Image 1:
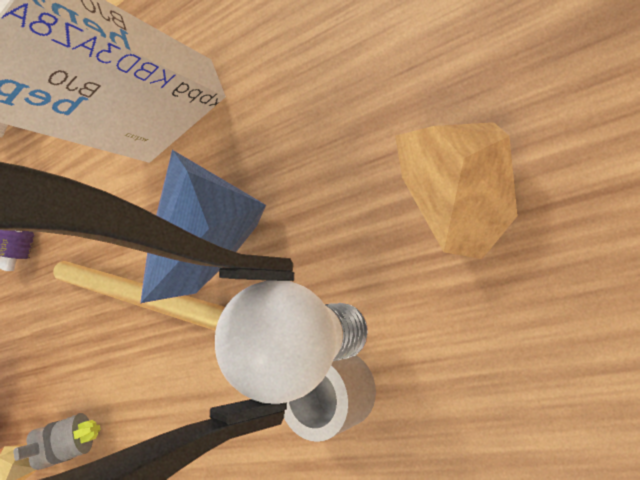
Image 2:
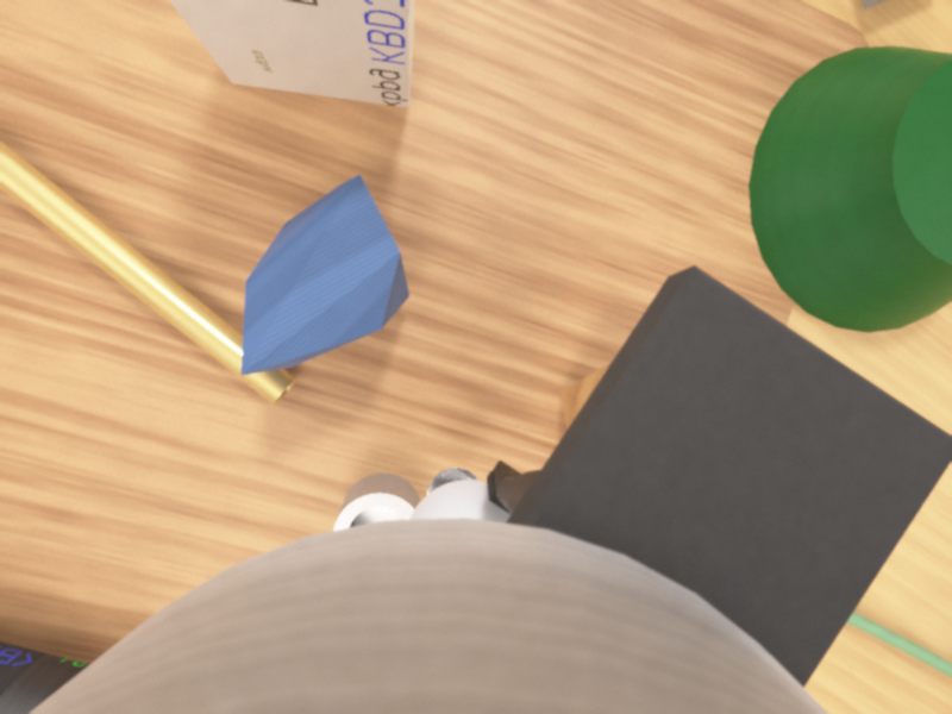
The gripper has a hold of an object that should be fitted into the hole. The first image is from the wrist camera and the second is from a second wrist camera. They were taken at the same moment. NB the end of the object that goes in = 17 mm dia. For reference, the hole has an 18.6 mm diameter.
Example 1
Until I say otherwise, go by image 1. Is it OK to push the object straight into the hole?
No. Move the object 18 mm down in the image and 19 mm farther from the camera. Then slide it straight in.
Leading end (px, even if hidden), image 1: (344, 330)
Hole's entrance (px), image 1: (311, 398)
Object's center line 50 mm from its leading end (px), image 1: (238, 345)
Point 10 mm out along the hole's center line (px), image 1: (294, 404)
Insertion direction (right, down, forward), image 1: [0.52, 0.09, 0.85]
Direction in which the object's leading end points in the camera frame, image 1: [0.52, 0.09, 0.85]
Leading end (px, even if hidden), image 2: (454, 493)
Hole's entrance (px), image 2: (378, 536)
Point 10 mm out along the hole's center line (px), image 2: (376, 551)
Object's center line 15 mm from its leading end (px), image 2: (459, 512)
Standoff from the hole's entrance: 2 mm
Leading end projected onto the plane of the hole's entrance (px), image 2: (454, 491)
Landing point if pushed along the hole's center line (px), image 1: (347, 329)
